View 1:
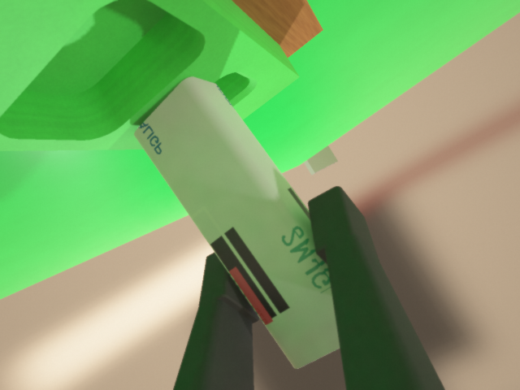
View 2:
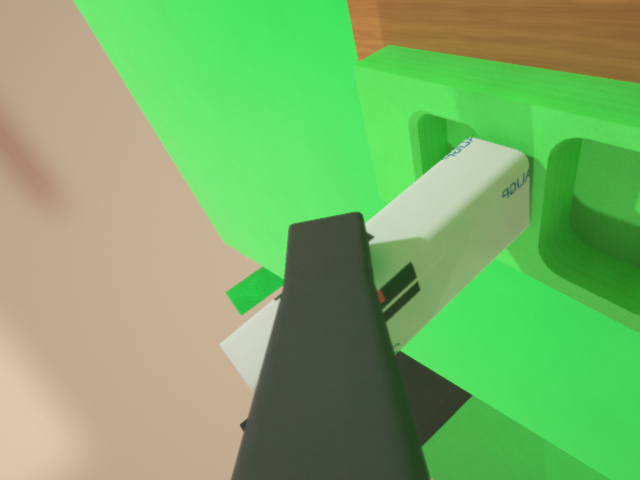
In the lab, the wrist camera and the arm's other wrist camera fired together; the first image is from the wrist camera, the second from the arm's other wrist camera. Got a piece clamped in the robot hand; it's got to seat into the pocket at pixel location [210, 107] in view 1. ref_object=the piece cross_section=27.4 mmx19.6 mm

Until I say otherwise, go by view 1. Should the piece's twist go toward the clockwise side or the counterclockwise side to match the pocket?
clockwise
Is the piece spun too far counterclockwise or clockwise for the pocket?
Counterclockwise
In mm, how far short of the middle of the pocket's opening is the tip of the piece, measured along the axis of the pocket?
1 mm
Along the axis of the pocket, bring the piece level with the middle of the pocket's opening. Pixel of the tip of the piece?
(174, 106)
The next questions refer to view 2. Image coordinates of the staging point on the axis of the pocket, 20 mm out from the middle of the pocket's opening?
(401, 200)
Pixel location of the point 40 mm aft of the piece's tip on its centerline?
(398, 272)
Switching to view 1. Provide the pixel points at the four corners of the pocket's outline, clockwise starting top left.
(159, 131), (229, 72), (257, 85), (195, 133)
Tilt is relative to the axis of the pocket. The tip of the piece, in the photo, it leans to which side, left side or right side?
left
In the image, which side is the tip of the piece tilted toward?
Left
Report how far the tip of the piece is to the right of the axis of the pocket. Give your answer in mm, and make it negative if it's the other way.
-10
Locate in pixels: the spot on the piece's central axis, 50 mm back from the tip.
(267, 237)
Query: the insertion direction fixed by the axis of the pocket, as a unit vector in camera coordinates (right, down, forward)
[-0.52, -0.85, 0.07]
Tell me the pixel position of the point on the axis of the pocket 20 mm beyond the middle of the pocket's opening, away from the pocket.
(238, 152)
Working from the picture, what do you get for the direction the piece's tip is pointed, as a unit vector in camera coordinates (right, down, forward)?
[-0.58, -0.81, 0.10]
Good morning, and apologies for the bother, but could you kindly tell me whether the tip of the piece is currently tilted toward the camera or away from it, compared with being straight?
Away
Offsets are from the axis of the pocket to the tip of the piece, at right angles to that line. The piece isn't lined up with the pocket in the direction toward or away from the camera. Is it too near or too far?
Too near
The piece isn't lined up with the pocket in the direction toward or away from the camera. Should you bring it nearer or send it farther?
Farther
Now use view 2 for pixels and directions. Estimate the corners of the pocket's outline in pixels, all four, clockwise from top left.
(411, 112), (478, 132), (479, 222), (421, 195)
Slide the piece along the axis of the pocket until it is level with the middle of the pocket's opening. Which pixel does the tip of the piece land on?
(500, 181)
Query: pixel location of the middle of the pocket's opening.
(445, 168)
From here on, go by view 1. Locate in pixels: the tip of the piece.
(176, 109)
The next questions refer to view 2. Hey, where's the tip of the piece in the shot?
(497, 183)
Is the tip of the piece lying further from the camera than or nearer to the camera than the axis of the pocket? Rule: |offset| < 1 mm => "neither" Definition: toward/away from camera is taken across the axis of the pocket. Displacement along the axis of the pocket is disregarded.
Nearer
